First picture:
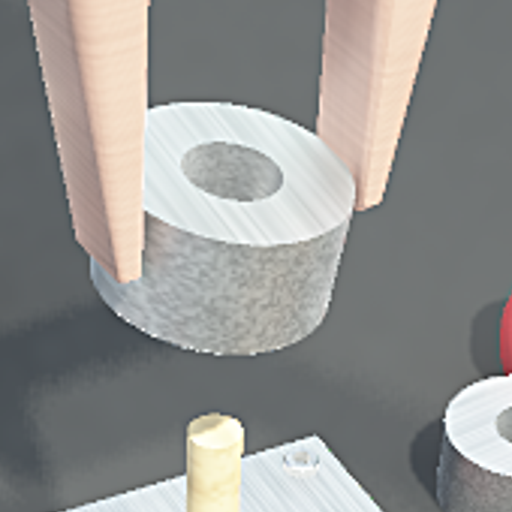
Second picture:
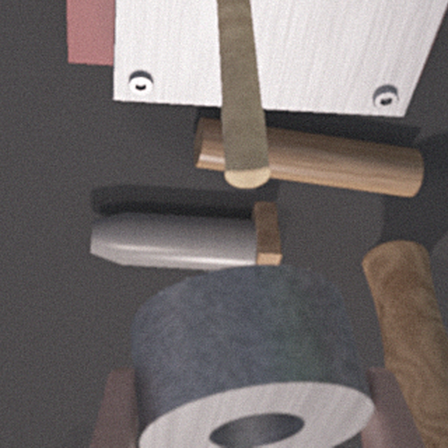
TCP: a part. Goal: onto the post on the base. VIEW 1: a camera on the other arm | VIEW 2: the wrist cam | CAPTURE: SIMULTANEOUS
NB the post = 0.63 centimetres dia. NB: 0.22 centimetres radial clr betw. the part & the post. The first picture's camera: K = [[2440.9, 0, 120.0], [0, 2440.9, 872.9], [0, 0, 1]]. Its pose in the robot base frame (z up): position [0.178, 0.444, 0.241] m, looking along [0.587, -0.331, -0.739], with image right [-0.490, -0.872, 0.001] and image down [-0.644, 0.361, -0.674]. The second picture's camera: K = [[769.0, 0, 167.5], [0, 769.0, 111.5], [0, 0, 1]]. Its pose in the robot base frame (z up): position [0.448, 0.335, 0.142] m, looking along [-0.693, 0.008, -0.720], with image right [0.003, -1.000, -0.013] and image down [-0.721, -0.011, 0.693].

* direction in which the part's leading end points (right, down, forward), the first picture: [-0.15, 0.66, 0.74]
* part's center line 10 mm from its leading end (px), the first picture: [226, 200]
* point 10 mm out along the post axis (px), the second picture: [252, 230]
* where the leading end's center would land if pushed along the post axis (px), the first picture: [203, 446]
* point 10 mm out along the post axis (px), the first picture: [217, 358]
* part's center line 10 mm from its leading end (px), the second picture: [251, 400]
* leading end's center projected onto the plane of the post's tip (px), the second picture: [228, 181]
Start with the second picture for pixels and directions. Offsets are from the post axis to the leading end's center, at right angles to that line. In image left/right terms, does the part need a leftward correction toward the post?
No
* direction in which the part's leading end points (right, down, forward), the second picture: [-0.11, -0.74, 0.66]
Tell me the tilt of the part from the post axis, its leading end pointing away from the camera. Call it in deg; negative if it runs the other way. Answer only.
-5.4
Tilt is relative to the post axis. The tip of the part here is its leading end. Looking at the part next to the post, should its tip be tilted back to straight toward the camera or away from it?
Its tip should be tilted back away from the camera.
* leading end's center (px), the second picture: [236, 318]
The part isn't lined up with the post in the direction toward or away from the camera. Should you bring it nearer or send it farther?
Nearer
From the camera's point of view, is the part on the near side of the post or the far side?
The far side.
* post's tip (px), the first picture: [215, 431]
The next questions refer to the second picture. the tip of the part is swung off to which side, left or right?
left
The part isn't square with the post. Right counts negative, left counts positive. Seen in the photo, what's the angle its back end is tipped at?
-6.7°
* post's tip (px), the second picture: [247, 173]
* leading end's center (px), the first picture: [208, 281]
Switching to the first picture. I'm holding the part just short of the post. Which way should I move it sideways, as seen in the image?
Right.
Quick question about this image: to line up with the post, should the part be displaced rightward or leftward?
It should be displaced rightward.
